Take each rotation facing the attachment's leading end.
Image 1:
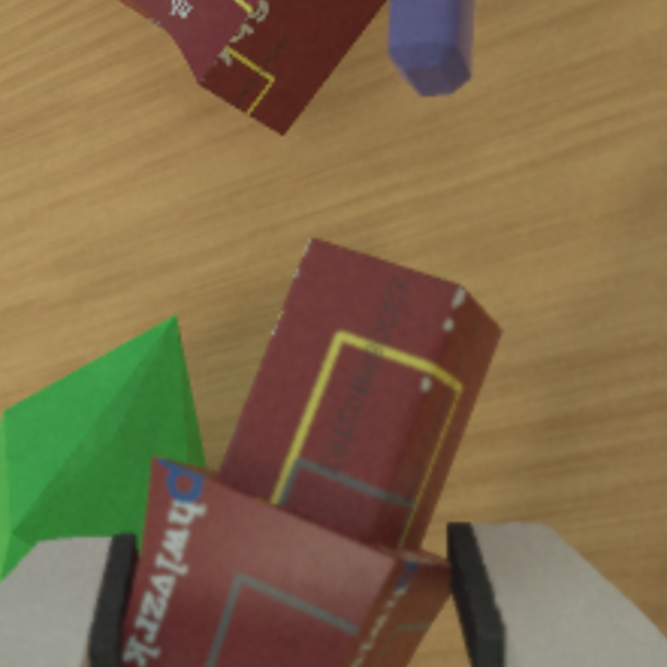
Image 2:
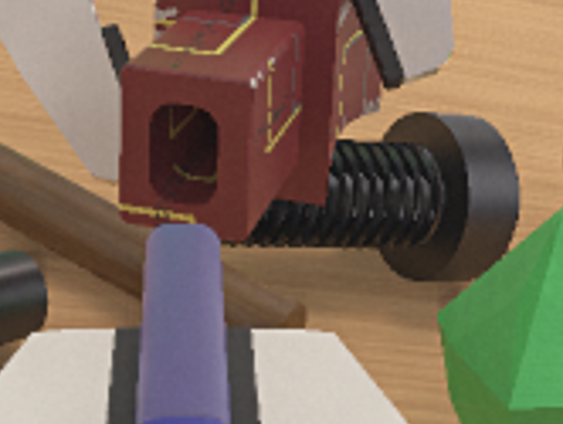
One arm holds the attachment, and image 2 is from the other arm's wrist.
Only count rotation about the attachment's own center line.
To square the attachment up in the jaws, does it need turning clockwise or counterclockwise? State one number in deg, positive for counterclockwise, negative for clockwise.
21
